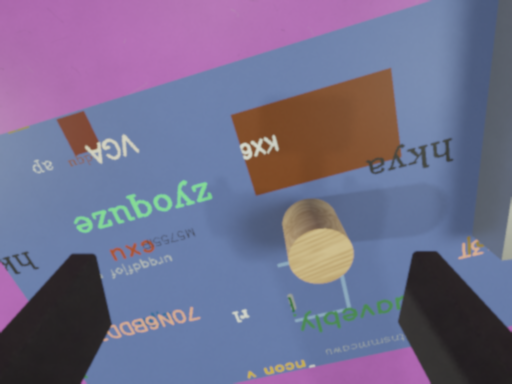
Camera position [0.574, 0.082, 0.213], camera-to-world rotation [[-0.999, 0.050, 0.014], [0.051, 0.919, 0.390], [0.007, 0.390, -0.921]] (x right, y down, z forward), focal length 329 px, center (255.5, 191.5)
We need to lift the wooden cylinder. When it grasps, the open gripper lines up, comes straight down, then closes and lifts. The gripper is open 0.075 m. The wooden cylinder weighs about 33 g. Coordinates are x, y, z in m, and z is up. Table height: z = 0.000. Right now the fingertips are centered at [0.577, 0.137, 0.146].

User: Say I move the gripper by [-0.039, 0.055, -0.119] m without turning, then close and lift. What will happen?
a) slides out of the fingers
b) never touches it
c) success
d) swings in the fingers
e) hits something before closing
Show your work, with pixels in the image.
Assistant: Open fingertips: [261, 232] and [376, 231]
Their height above the table: 0.027 m
Way in: clear.
The fingers overlap it by 0.017 m from their tips.
Width at the pads: 0.039 m
Once gripped, the pads press on it head-on.
Weight: about 33 g
Center of mass: [314, 238], 0.008 m horizontally from the middle of where it's gripped
The pads can hold that.
Answer: c
